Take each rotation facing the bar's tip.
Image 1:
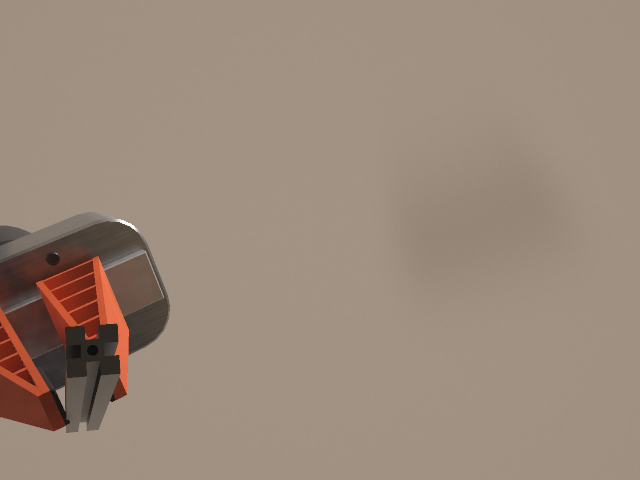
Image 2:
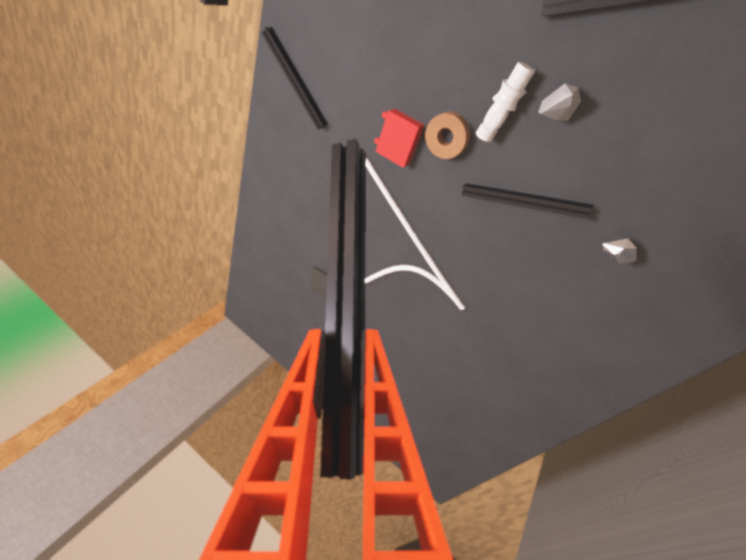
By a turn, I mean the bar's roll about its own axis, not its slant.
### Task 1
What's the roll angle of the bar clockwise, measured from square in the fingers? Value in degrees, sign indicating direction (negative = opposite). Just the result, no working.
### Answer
22

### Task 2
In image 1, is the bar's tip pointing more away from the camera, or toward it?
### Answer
toward

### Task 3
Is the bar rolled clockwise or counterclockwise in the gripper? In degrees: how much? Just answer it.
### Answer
clockwise, 22 degrees

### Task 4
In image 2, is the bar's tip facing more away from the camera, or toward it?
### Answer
away
